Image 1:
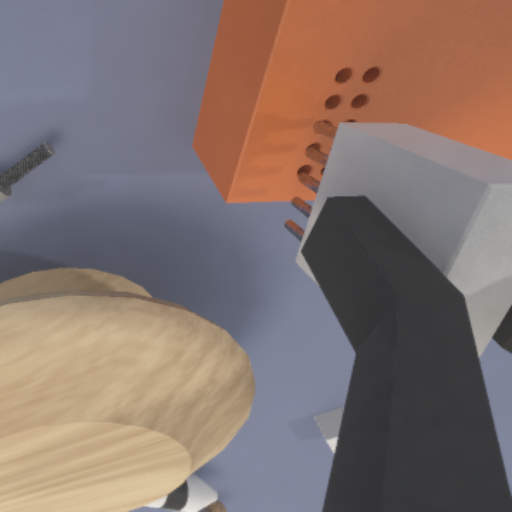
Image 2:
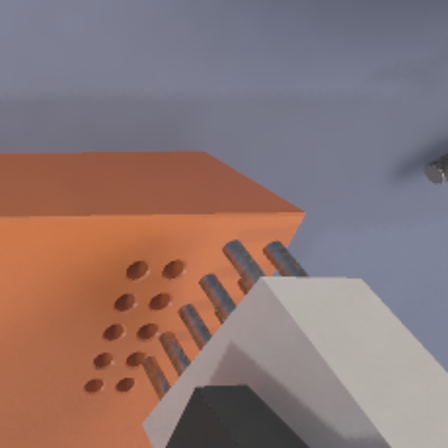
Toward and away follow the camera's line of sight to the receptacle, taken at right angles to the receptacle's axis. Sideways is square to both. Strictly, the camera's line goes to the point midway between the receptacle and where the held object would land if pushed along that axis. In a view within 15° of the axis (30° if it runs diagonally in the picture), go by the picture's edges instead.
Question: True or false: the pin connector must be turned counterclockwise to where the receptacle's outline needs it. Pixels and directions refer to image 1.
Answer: True
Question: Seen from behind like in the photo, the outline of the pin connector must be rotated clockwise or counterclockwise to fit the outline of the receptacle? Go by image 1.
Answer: counterclockwise
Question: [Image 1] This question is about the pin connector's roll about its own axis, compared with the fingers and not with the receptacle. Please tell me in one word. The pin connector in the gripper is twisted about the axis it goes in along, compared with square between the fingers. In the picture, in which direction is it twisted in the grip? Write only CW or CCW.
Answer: CW
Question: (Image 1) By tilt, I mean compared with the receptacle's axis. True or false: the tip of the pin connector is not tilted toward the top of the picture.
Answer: True
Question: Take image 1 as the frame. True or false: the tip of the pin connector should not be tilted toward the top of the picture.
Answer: False
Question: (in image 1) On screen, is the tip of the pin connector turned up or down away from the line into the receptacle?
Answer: down
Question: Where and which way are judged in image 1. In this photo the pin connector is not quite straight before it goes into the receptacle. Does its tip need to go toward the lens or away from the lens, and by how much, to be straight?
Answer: Toward the lens, 7°
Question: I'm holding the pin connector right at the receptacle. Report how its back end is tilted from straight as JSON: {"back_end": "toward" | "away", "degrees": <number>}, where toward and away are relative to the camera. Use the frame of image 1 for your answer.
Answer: {"back_end": "toward", "degrees": 7}
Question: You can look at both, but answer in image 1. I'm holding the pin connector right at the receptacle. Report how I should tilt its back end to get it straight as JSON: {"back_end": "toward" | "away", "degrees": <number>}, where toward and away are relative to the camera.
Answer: {"back_end": "away", "degrees": 7}
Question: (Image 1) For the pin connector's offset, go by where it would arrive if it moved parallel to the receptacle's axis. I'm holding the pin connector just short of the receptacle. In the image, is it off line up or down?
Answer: down
